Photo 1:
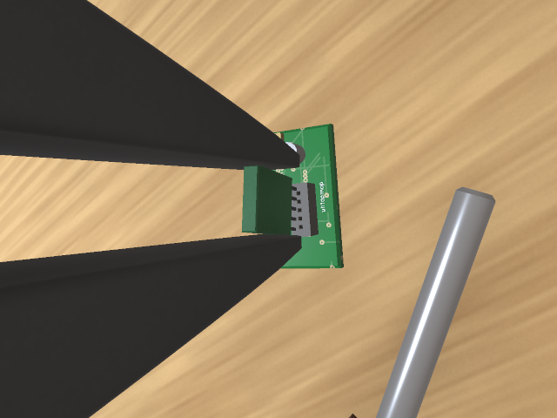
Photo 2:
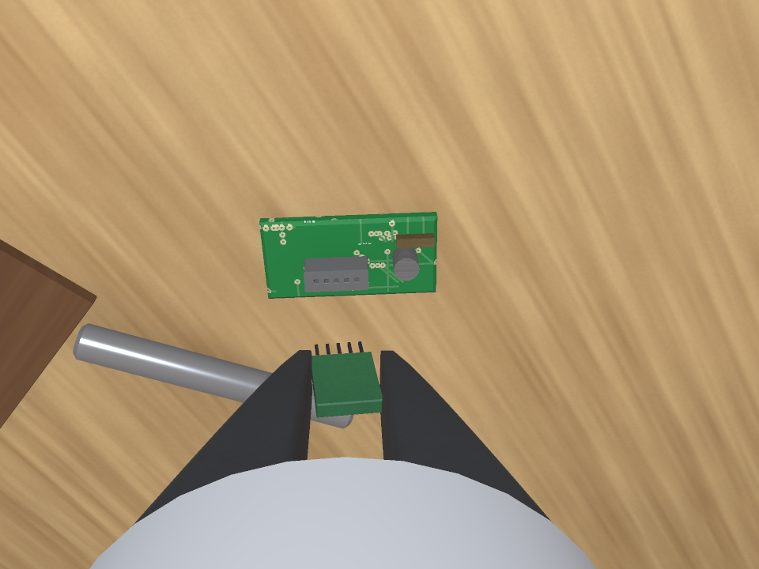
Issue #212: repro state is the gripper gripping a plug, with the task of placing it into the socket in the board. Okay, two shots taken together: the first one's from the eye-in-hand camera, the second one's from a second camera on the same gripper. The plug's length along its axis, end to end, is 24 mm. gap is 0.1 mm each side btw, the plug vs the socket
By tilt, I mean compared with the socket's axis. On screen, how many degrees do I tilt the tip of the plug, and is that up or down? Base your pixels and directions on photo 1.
7°, up

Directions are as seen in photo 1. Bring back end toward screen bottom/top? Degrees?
Toward screen bottom, 7°

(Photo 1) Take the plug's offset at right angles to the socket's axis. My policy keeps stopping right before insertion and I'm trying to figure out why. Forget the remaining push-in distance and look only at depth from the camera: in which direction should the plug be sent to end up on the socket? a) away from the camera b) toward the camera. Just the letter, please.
a

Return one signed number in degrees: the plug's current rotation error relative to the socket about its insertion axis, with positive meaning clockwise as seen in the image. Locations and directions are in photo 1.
3
